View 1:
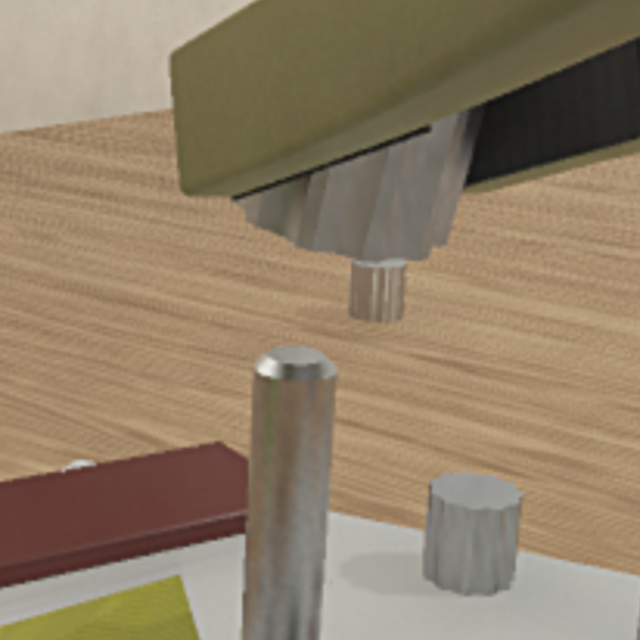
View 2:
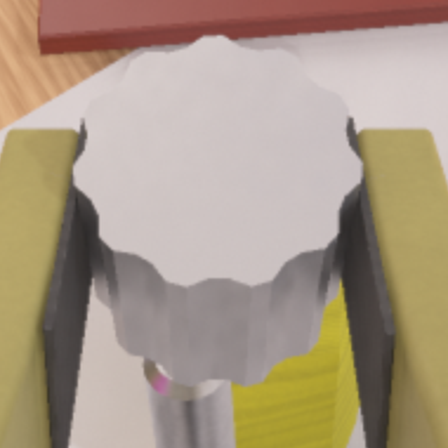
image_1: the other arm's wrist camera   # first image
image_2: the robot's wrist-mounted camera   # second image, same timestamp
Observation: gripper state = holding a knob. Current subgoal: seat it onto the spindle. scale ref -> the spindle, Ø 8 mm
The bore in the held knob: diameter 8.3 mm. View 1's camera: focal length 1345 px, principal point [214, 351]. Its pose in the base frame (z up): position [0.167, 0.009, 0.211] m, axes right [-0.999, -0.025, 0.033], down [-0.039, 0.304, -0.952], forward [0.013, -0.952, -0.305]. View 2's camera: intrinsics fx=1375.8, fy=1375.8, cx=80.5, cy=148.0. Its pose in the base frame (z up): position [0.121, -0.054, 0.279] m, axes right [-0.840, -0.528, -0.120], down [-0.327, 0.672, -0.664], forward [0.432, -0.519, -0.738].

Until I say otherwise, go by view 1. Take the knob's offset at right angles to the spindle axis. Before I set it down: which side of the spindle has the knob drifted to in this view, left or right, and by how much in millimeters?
Right, 3.2 millimeters
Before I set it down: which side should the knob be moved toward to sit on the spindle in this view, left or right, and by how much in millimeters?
Left, 3.2 millimeters
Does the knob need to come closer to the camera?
Yes.
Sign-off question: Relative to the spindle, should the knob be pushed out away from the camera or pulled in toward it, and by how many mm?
In toward the camera, 1.4 mm
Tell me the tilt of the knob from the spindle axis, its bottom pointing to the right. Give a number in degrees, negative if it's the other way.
-9
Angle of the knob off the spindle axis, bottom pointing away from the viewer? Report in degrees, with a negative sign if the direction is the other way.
9
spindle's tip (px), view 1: [296, 355]
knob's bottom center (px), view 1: [338, 214]
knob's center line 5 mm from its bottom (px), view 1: [350, 163]
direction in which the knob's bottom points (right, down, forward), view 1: [-0.18, 0.87, 0.46]
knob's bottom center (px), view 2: [215, 272]
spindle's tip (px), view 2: [185, 355]
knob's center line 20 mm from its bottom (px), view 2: [216, 159]
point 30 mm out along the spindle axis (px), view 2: [159, 137]
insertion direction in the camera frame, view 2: [0.12, 0.66, 0.74]
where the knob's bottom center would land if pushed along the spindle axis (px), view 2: [222, 360]
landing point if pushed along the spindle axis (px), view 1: [329, 352]
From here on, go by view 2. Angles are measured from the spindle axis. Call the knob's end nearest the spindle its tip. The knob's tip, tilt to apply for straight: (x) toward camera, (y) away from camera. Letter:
x
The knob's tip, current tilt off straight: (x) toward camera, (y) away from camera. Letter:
y
